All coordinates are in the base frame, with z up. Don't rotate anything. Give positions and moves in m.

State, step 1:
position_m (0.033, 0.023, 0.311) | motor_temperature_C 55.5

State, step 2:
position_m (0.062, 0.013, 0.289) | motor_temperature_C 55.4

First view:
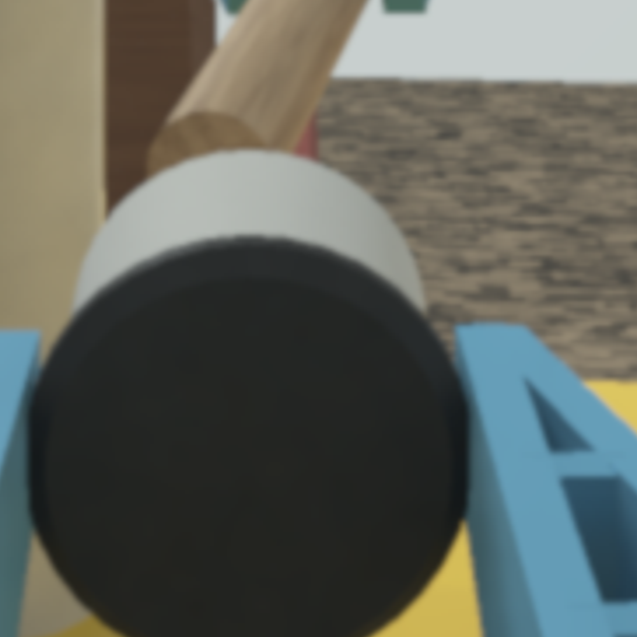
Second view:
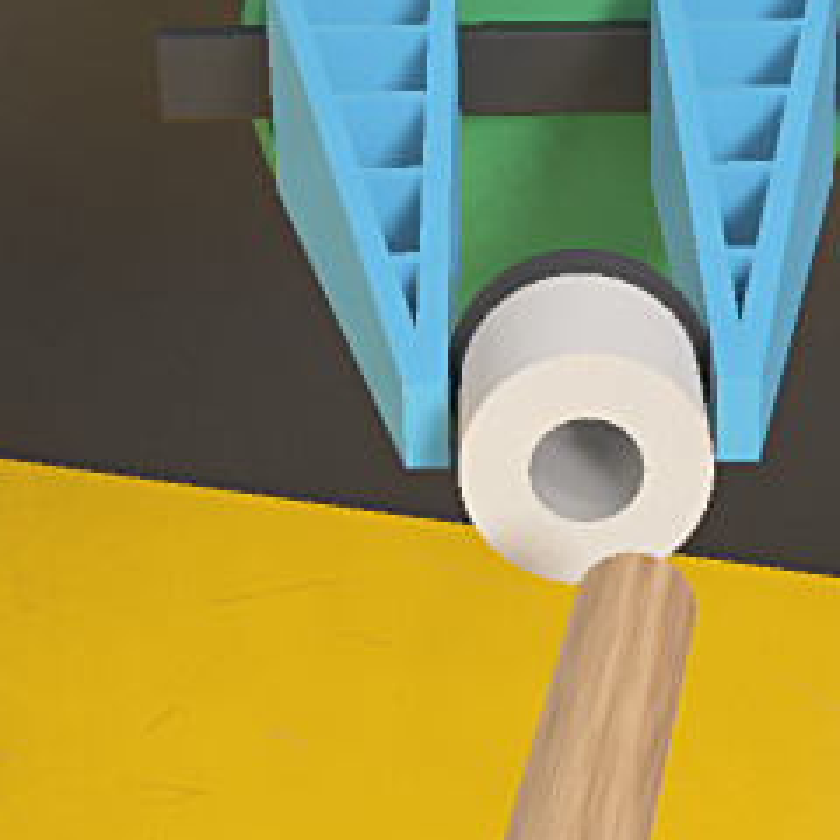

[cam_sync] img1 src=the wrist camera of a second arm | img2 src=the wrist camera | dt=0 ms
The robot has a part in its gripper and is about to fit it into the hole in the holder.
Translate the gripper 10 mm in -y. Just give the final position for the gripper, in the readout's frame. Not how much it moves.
(0.062, 0.003, 0.289)
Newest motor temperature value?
55.4 C
